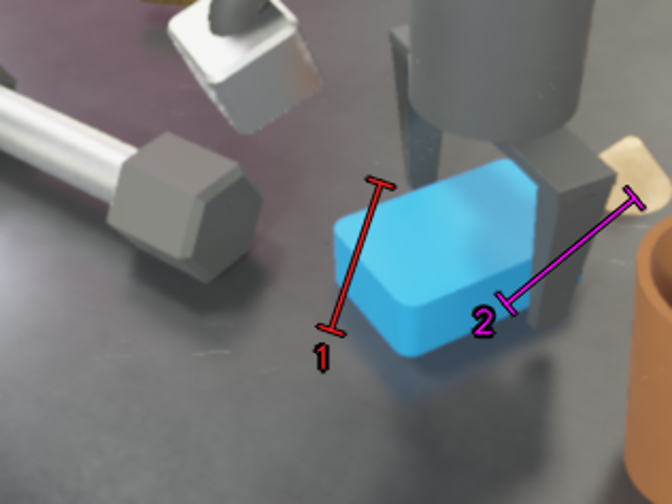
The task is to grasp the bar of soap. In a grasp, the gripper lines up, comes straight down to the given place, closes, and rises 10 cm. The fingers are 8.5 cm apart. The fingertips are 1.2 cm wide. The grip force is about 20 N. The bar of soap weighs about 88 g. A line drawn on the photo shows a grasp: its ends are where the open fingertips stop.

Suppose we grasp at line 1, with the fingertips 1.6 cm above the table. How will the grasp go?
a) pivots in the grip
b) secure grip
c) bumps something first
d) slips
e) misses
d
